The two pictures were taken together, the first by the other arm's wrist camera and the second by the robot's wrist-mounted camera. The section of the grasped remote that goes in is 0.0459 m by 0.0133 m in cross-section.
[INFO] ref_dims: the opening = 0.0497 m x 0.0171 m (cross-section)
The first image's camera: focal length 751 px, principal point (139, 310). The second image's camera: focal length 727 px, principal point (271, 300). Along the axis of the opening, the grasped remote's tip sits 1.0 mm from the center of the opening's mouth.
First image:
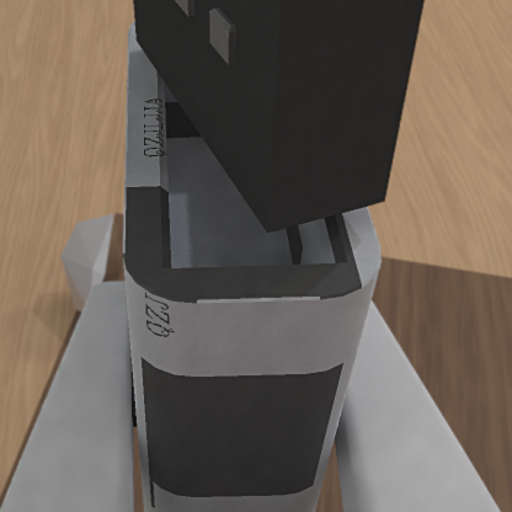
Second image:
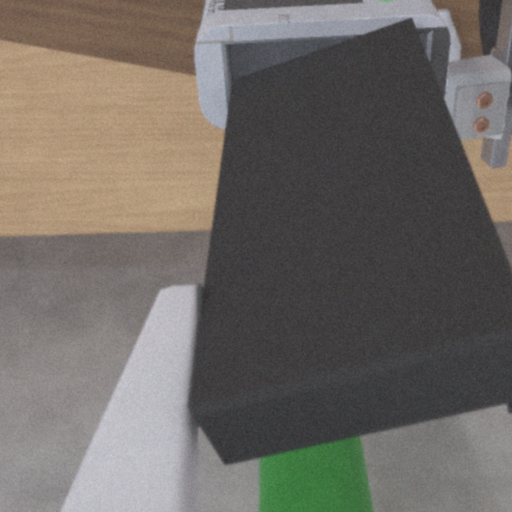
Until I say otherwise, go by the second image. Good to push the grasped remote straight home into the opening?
Not yet. Twist the grasped remote 17° clockwise, as seen from its back end. Then guide it straight in.
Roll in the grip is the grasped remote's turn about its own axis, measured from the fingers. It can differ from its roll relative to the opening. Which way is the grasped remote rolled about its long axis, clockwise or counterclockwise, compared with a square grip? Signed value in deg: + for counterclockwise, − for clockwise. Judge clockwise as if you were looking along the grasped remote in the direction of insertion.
17
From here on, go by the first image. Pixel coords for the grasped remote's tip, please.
(240, 116)
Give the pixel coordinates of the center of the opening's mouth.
(233, 123)
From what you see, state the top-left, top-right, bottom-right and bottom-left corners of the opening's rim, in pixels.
(162, 30), (277, 25), (337, 256), (171, 261)
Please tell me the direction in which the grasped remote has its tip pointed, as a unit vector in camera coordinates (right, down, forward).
[0.08, 0.69, 0.72]
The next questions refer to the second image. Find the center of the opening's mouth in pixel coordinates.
(326, 74)
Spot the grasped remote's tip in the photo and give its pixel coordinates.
(327, 72)
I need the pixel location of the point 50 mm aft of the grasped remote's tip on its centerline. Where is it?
(338, 173)
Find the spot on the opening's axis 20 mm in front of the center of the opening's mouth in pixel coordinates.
(332, 106)
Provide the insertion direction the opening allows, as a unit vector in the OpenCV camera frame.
[-0.01, -0.61, 0.79]
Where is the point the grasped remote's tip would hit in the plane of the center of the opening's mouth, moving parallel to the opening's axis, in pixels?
(326, 71)
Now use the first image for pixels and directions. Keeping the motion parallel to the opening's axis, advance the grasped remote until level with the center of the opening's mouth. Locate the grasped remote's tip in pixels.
(240, 123)
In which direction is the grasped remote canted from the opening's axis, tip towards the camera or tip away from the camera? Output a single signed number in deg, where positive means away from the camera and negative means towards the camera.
-1
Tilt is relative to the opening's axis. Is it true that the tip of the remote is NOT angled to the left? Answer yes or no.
yes
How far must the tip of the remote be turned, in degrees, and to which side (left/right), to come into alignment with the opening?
2 degrees, left
